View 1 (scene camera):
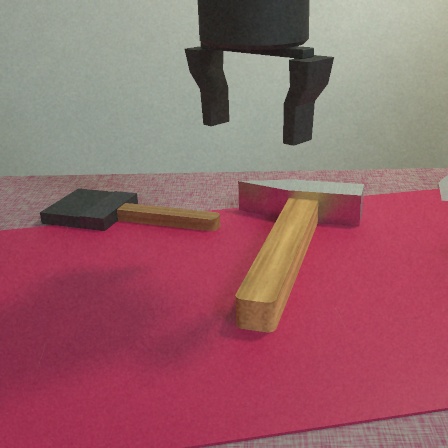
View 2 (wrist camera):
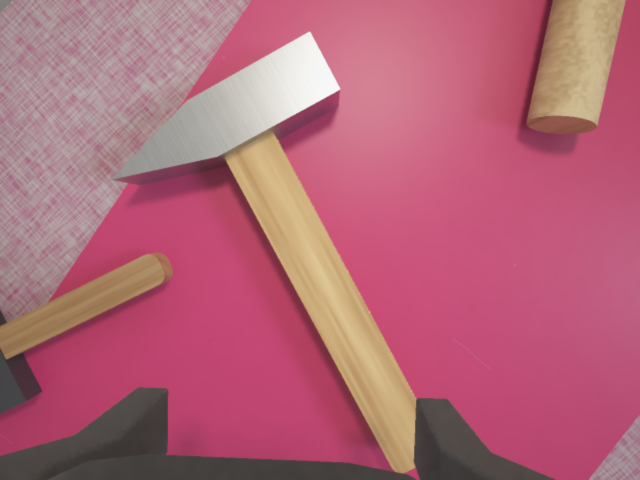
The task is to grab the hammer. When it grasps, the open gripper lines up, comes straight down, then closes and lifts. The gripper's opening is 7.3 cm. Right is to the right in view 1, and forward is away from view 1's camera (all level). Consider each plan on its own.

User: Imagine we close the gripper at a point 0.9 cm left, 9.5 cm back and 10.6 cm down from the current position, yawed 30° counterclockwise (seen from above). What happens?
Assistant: It slips out as the fingers close.

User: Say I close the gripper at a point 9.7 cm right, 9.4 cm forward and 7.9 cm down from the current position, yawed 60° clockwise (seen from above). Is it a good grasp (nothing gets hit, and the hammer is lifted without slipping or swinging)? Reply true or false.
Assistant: false

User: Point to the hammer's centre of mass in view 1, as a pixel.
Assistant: (308, 205)
